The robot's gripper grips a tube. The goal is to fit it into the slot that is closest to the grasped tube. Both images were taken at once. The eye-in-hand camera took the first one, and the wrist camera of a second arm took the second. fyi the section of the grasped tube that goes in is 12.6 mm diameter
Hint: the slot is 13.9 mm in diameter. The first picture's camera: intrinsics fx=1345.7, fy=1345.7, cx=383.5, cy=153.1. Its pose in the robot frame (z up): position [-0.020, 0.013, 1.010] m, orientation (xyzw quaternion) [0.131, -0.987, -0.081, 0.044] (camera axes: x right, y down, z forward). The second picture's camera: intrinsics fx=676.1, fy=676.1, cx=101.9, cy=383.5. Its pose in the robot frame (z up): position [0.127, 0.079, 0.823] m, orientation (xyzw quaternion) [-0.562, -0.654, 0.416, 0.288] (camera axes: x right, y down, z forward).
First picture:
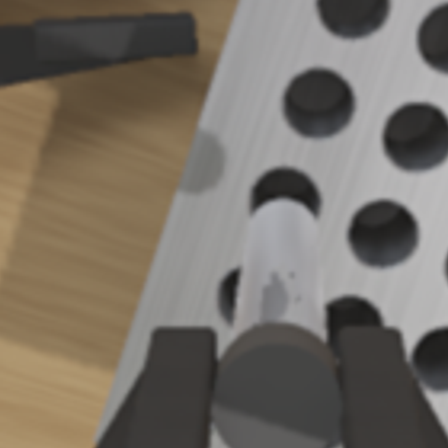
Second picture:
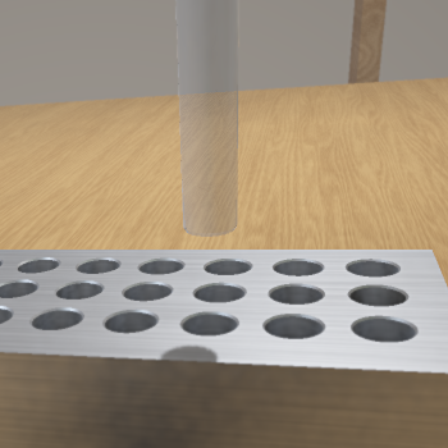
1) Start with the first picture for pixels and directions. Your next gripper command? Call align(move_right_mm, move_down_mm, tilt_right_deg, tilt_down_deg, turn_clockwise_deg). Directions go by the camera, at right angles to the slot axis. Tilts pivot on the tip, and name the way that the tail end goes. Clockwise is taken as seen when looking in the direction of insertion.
align(0.1, -0.4, 0, 0, 0)
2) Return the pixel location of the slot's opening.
(284, 202)
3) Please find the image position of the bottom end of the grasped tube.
(282, 233)
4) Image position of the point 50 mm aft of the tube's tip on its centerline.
(280, 313)
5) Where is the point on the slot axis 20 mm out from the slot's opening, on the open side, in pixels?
(283, 225)
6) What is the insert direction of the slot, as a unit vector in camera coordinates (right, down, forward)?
[-0.07, -0.17, 0.98]
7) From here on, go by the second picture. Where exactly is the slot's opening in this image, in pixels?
(209, 323)
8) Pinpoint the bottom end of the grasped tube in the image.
(210, 229)
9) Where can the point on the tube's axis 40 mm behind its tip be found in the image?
(207, 40)
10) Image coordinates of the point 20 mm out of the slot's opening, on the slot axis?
(208, 247)
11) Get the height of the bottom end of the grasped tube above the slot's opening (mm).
24.5 mm
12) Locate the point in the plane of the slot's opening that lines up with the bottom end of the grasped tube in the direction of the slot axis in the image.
(211, 323)
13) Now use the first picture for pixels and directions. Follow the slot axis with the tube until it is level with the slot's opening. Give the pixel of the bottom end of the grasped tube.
(283, 204)
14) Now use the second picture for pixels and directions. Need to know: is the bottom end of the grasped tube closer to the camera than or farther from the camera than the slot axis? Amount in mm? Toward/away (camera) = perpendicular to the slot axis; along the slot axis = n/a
Closer, 0.1 mm
